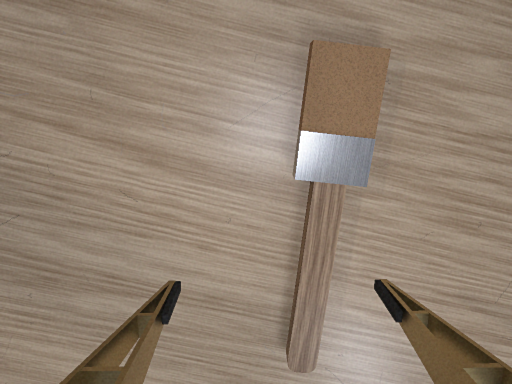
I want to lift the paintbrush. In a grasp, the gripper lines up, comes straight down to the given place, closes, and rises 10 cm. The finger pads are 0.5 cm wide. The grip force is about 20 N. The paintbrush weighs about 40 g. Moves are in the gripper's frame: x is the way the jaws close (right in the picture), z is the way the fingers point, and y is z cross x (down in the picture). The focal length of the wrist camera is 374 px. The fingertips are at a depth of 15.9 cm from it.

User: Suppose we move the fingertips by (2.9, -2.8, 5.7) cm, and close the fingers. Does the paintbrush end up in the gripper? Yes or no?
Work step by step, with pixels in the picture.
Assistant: Open fingertips: (249, 190) and (396, 189)
Their height above the table: 0.7 cm
Way in: clear.
The fingers overlap it by 0.5 cm from their tips.
Width at the pads: 1.8 cm
Once gripped, the pads press on it about 5° from head-on.
Weight: about 40 g
Center of mass: (326, 193), 0.2 cm horizontally from the middle of where it's gripped
The pads can hold that.
Answer: Yes

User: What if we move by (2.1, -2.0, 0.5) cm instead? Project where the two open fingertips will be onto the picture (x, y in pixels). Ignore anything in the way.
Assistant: (229, 237) and (421, 236)

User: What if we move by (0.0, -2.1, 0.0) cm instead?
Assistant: (178, 239) and (377, 238)
